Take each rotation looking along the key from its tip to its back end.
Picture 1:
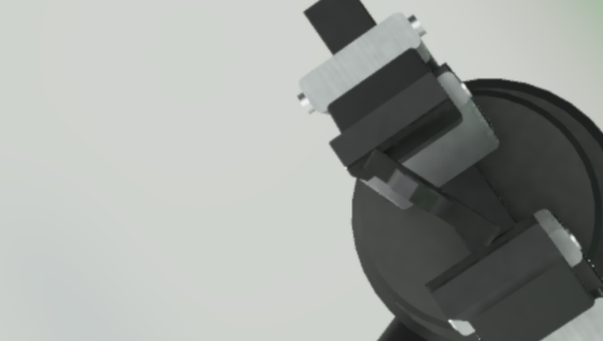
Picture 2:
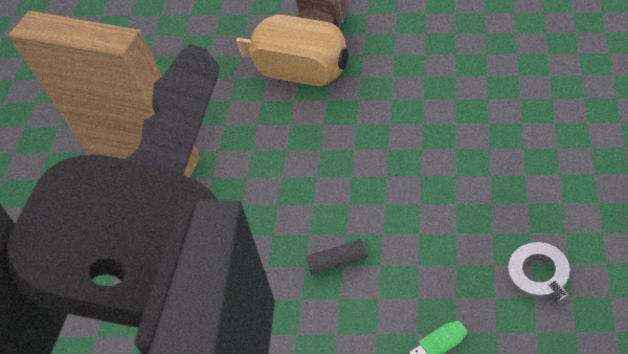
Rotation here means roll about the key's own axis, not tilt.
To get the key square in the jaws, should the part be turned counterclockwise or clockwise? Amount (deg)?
Clockwise, 23.0°
